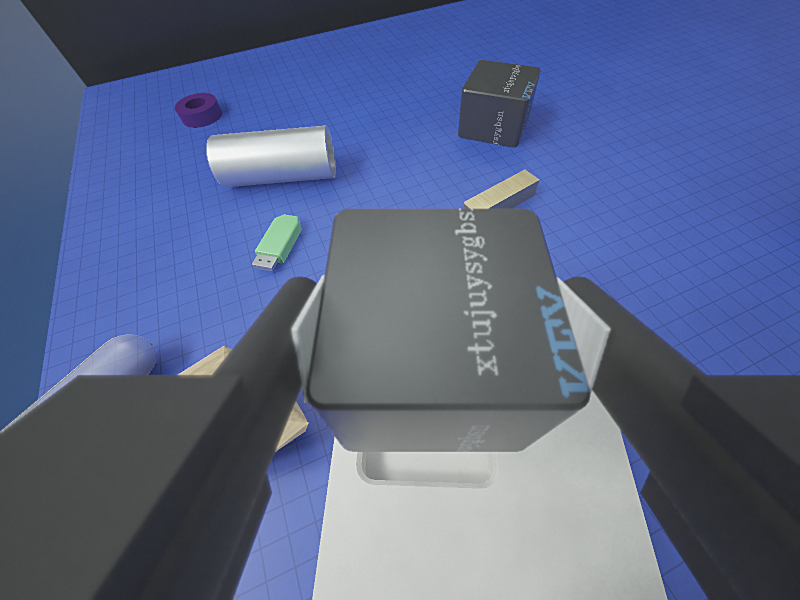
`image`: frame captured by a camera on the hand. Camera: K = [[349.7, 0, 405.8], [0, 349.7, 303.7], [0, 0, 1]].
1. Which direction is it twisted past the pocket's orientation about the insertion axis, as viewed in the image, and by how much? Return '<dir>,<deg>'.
counterclockwise,2

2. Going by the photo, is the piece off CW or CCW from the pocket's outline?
It's off 2° CCW.

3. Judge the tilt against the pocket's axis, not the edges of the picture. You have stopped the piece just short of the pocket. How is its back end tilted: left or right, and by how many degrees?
Right, 3°

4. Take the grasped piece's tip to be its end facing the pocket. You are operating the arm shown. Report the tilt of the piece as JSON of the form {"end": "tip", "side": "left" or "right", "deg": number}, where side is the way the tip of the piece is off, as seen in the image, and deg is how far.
{"end": "tip", "side": "left", "deg": 3}

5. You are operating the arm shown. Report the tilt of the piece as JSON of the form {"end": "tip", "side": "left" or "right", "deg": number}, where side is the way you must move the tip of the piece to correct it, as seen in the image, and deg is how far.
{"end": "tip", "side": "right", "deg": 3}

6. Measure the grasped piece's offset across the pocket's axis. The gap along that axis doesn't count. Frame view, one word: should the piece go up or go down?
up

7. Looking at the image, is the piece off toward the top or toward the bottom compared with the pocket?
It's off toward the bottom of the image.

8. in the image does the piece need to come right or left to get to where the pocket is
left

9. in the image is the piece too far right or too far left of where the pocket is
too far right

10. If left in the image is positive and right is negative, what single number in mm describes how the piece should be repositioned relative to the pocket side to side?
+0.9 mm
